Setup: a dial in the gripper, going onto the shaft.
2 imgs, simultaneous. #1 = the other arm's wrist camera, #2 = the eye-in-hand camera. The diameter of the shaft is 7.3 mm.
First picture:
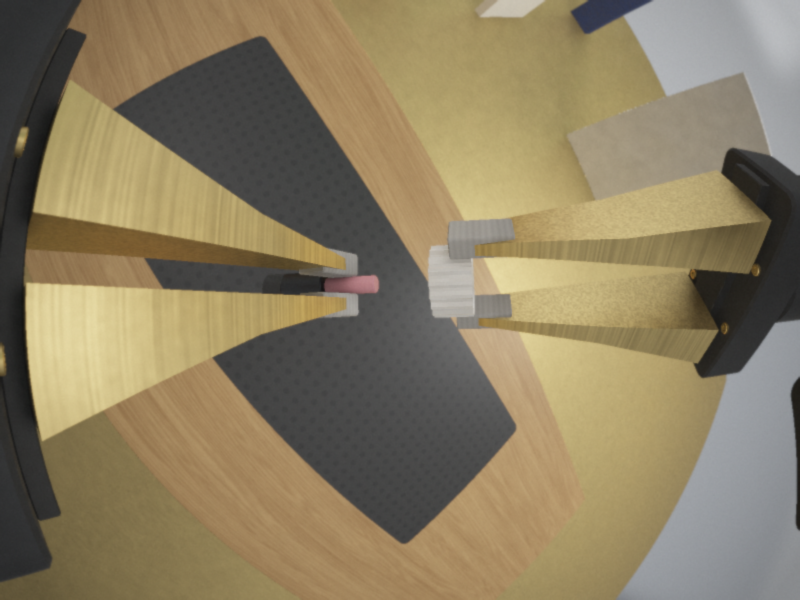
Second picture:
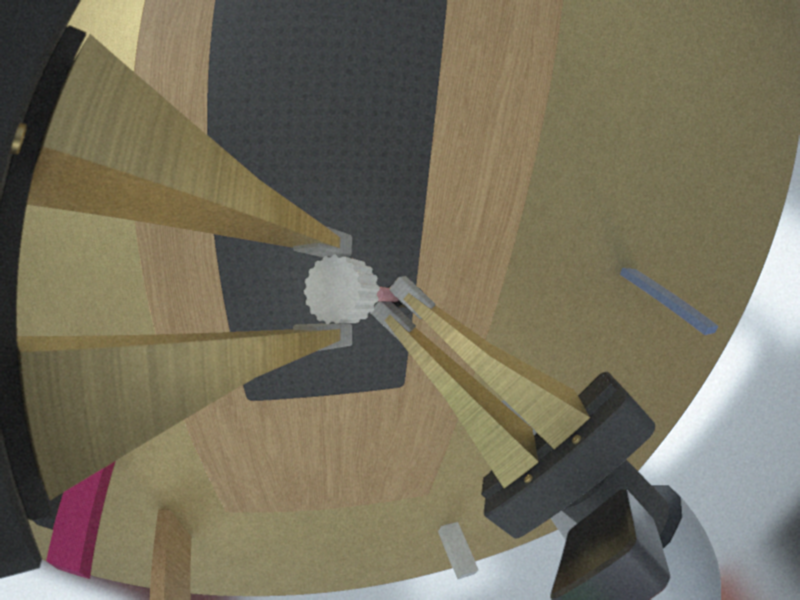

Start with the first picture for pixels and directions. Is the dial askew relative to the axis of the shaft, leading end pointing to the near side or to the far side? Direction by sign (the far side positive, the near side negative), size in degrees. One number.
0

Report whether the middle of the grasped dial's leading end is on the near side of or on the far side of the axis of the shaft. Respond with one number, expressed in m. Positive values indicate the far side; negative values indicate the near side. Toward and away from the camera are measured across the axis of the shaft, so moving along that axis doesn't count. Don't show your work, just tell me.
0.000

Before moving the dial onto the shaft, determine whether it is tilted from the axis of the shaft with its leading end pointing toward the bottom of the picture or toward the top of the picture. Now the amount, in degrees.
0 degrees
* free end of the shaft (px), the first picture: x=376, y=284
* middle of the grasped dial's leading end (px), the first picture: x=433, y=281
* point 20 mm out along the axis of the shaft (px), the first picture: x=423, y=282
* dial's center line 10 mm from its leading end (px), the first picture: x=458, y=280
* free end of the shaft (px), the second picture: x=376, y=293
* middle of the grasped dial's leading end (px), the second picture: x=351, y=291
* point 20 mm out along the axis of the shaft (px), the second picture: x=356, y=291
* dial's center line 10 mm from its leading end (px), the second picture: x=338, y=289
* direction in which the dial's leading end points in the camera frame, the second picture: [0.39, 0.04, 0.92]
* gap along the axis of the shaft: 0.024 m
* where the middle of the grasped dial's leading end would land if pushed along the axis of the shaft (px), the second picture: x=376, y=293
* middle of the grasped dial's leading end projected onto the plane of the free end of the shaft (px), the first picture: x=376, y=284
